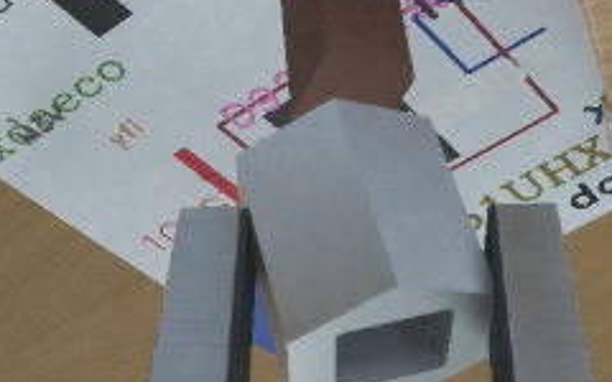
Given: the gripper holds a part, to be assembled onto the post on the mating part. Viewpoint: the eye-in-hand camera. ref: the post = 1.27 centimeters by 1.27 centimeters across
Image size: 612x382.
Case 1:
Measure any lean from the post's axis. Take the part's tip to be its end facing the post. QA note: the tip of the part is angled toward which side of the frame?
Left
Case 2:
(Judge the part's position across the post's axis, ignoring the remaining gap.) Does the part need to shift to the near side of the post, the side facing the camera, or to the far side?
far
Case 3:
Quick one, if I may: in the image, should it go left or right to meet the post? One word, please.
right
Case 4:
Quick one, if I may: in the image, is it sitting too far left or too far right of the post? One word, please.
left
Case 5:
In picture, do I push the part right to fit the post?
Yes
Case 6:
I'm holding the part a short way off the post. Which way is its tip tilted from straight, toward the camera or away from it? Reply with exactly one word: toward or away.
toward
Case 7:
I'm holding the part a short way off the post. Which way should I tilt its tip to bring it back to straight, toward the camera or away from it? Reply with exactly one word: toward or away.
away
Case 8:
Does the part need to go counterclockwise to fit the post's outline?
No
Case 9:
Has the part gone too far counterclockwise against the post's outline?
Yes
